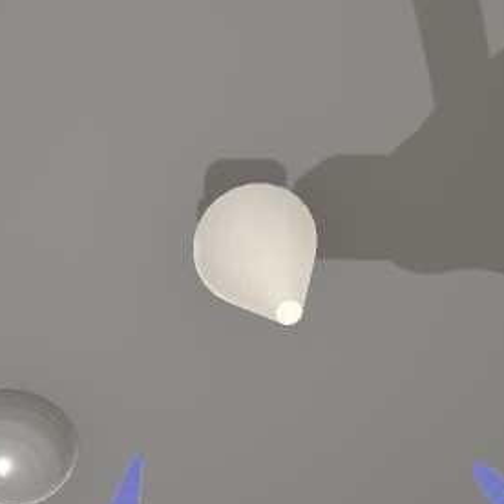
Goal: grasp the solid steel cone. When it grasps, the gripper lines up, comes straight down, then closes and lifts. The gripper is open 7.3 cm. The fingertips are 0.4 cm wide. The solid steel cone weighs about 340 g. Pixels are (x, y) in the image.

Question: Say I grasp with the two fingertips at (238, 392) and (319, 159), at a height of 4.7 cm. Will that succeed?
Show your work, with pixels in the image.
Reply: Way in: clear.
The fingers overlap it by 2.2 cm from their tips.
Width at the pads: 1.8 cm
Once gripped, the pads press on it about 15° from head-on.
Weight: about 340 g
Center of mass: (262, 262), 0.0 cm horizontally from the middle of where it's gripped
The pads can hold that.
Answer: Yes
